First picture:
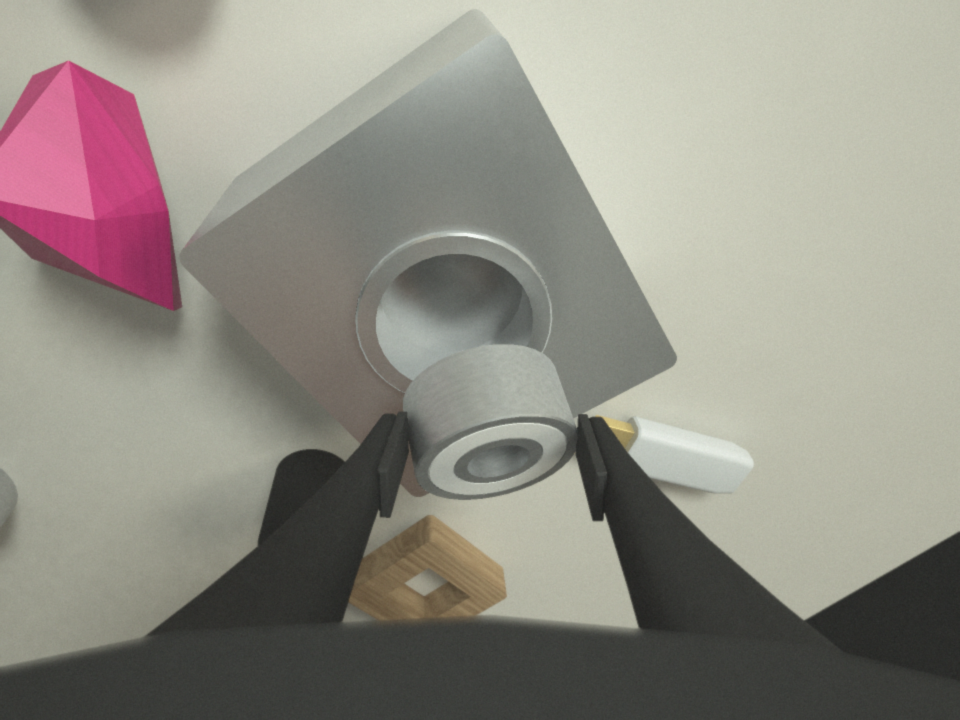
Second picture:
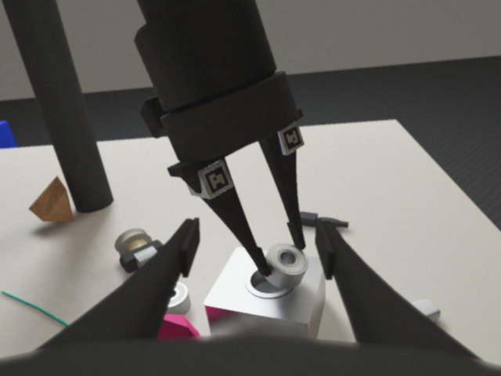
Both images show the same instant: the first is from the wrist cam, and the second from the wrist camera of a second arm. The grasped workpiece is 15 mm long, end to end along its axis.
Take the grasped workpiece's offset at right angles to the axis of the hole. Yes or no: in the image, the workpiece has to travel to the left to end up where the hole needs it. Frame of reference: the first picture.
Yes
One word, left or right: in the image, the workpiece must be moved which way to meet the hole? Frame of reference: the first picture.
left
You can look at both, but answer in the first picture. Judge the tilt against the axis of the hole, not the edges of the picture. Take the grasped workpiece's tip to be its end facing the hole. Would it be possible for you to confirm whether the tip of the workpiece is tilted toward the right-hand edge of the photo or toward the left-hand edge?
It is tilted toward the left-hand edge.
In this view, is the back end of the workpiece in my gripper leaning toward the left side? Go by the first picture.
No
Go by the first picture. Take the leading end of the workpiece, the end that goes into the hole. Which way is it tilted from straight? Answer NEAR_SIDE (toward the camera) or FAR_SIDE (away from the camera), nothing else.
NEAR_SIDE
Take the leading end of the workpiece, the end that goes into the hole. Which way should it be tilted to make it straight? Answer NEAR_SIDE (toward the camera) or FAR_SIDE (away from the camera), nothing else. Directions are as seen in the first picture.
FAR_SIDE
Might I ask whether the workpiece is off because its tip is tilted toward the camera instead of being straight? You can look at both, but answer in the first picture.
Yes
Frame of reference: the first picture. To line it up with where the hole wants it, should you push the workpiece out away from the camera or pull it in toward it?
Pull in
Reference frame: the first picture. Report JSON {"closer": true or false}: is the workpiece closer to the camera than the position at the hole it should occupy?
{"closer": false}
